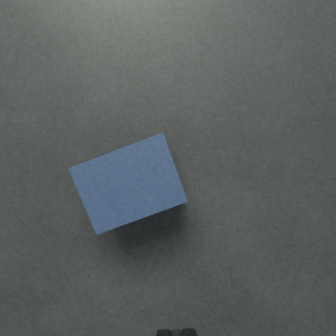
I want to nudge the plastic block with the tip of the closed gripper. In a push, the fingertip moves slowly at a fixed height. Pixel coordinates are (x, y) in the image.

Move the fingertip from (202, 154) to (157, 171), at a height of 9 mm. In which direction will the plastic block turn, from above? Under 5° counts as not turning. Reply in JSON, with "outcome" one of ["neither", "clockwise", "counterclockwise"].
{"outcome": "neither"}
